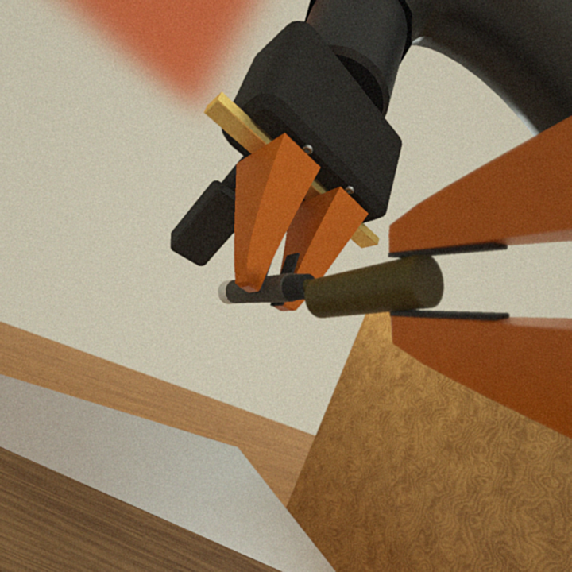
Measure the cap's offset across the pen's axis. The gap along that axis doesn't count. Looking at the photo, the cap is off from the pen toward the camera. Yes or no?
Yes
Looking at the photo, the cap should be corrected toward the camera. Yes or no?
No
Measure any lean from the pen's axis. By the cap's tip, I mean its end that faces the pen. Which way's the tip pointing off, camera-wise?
Away from the camera.
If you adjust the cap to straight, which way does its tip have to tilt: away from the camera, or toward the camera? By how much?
Toward the camera, 4 degrees
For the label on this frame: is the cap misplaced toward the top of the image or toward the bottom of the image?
Bottom
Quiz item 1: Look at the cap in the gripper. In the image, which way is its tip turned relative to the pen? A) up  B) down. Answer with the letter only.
B
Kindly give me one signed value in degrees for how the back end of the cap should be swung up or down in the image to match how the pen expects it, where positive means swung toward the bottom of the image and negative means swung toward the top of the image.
+5°
